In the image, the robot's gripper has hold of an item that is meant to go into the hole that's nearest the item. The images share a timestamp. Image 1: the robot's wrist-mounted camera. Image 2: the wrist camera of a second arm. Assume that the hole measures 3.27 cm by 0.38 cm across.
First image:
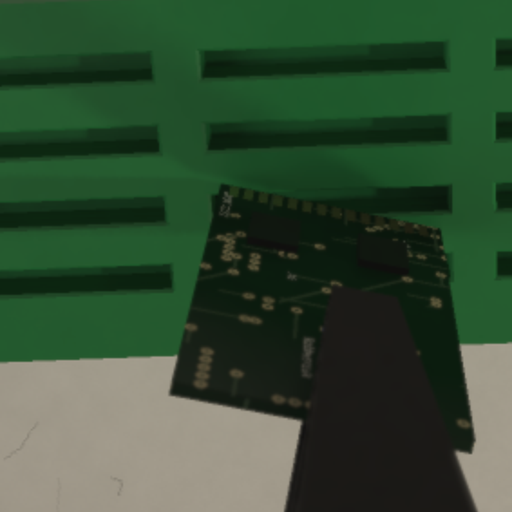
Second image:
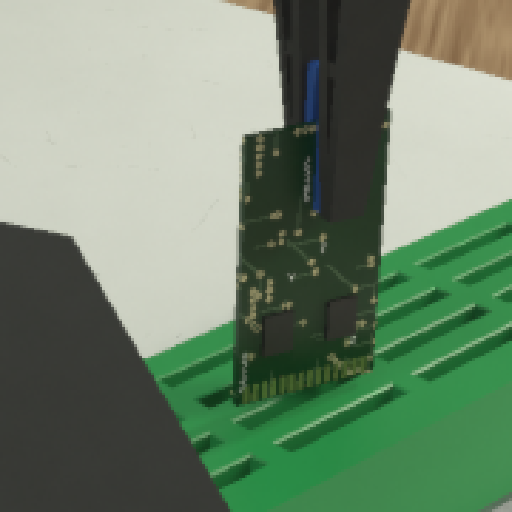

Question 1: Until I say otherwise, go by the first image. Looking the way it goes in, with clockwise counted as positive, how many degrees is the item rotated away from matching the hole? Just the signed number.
+15

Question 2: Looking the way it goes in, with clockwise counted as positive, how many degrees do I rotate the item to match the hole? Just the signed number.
-15

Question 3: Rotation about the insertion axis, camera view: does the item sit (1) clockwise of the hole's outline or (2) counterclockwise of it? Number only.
1
